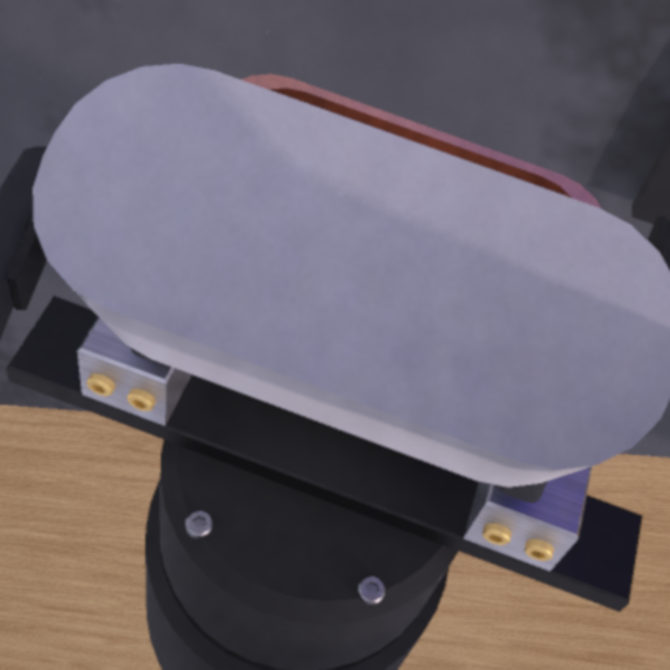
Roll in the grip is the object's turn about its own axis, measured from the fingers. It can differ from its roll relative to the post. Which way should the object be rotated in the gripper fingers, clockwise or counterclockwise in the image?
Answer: Counterclockwise
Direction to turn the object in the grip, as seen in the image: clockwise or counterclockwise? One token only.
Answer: counterclockwise
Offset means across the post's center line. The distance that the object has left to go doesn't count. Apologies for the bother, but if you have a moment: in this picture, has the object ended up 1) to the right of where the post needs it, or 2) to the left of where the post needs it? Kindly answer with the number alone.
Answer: 2
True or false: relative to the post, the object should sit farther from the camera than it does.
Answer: True
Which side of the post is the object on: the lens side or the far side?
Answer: the lens side
